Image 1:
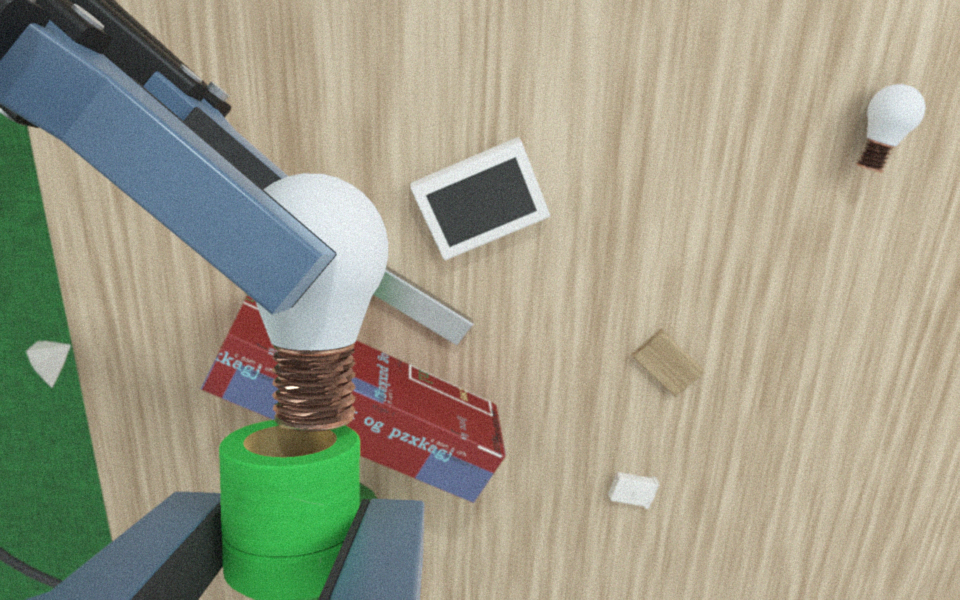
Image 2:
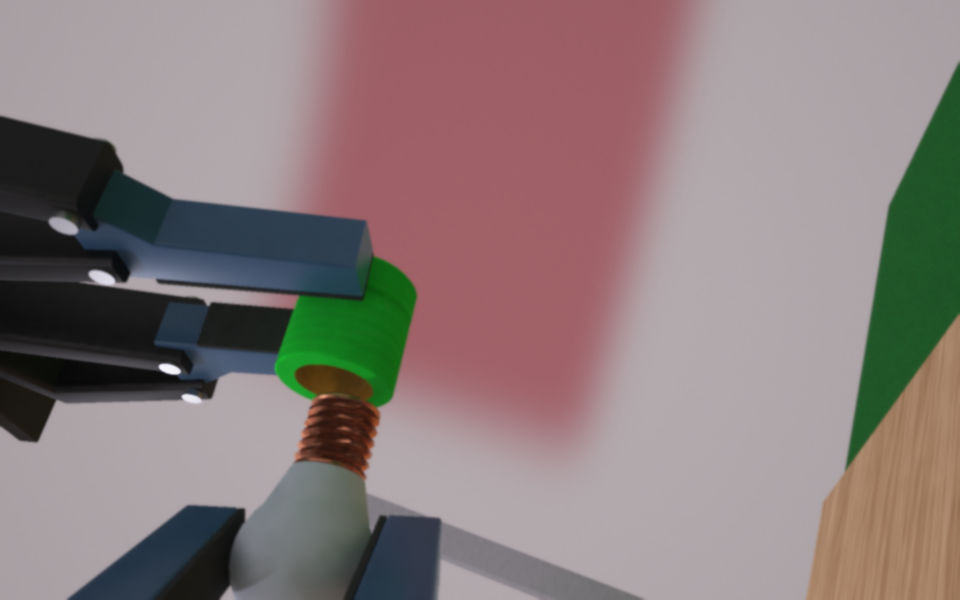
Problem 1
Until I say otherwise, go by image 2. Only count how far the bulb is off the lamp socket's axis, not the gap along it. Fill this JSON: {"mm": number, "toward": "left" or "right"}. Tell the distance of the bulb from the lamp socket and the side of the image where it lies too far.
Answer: {"mm": 3.6, "toward": "right"}

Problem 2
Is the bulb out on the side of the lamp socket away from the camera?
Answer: Yes

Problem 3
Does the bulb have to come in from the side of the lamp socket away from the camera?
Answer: Yes

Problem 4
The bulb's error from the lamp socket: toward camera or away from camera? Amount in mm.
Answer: Away from camera, 2.6 mm.
